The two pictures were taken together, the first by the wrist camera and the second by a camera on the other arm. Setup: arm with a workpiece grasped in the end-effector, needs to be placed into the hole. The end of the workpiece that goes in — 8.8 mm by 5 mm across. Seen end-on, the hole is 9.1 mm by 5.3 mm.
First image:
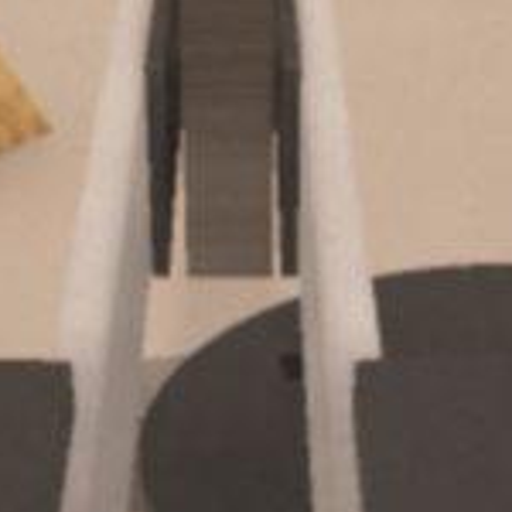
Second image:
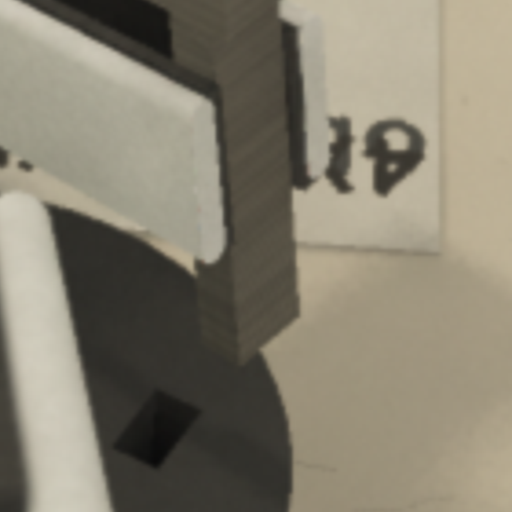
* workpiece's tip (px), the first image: (229, 265)
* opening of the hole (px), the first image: (324, 361)
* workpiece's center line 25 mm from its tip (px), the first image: (227, 45)
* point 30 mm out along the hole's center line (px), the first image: (316, 88)
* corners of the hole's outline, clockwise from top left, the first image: (275, 355), (359, 342), (374, 366), (288, 380)
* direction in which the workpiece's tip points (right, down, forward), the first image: [0.02, 0.94, 0.35]
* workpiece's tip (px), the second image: (251, 329)
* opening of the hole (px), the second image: (156, 428)
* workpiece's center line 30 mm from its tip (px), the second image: (232, 99)
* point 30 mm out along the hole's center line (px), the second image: (172, 222)
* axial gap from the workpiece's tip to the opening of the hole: 10 mm
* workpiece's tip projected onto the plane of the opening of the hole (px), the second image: (244, 395)
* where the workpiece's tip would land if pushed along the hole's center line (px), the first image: (234, 350)
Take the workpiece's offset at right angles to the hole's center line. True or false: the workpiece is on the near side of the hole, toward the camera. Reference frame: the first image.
False
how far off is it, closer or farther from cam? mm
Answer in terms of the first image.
farther, 3 mm
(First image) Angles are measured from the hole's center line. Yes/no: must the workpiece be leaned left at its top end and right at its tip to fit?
yes
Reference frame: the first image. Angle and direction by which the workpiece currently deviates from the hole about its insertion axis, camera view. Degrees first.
13° clockwise
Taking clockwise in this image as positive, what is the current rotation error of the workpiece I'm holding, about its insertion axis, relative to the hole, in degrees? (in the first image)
+13°
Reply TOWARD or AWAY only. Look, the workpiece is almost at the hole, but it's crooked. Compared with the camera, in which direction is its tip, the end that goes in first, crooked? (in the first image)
AWAY
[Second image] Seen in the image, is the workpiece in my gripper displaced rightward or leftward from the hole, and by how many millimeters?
Rightward, 8 mm
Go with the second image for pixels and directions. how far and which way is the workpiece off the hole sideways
8 mm right
